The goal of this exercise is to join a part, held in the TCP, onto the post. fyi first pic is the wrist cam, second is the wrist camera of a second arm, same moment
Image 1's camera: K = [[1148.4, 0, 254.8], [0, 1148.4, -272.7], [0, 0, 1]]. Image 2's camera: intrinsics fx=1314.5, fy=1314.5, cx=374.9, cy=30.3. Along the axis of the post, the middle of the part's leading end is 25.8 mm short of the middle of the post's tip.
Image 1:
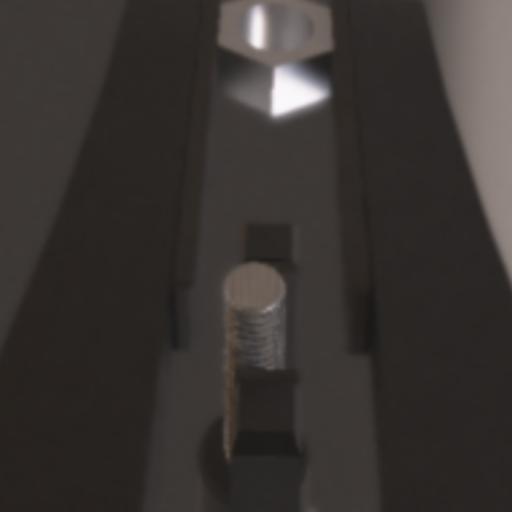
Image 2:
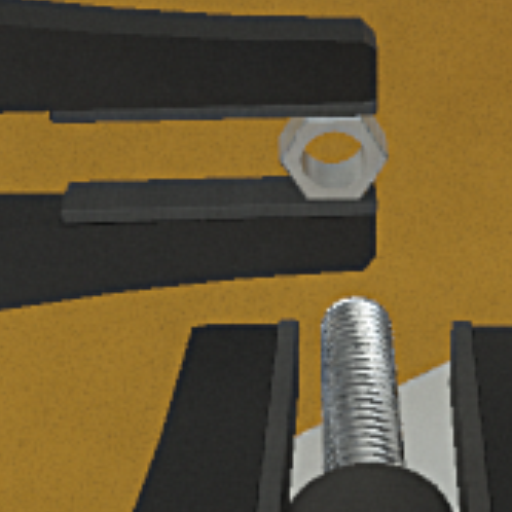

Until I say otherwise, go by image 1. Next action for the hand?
Move the part 1.6 mm to the left and 1.3 mm further from the camera. Then push it straight on.
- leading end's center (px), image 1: [273, 74]
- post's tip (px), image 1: [254, 285]
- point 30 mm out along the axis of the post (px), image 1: [255, 25]
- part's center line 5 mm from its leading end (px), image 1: [275, 27]
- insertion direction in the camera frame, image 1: [0.00, 0.93, 0.36]
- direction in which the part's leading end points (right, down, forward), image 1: [-0.04, 0.93, 0.38]
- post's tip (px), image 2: [355, 325]
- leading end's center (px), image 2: [333, 160]
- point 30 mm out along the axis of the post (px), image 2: [345, 154]
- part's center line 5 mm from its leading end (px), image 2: [332, 136]
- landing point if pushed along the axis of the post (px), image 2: [340, 309]
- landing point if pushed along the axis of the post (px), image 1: [270, 296]
